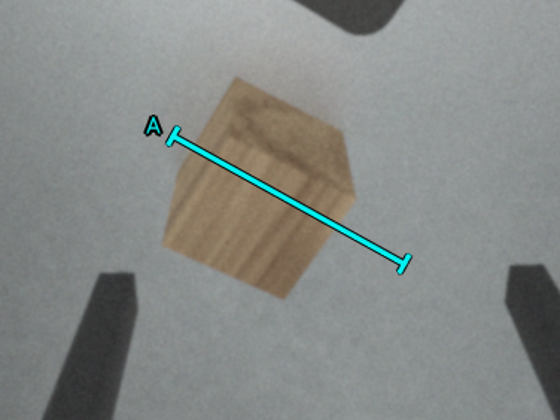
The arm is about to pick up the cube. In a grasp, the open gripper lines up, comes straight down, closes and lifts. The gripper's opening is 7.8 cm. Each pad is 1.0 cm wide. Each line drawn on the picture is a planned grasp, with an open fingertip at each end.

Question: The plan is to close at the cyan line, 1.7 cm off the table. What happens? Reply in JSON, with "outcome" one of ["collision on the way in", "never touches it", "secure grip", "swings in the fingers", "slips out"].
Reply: {"outcome": "secure grip"}
